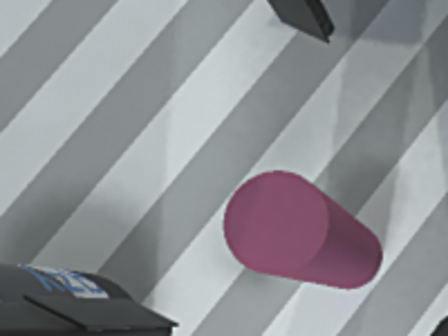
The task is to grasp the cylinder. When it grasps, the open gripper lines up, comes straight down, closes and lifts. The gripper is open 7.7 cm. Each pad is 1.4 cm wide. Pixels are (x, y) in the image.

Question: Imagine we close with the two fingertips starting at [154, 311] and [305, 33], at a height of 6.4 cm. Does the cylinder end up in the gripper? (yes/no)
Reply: no
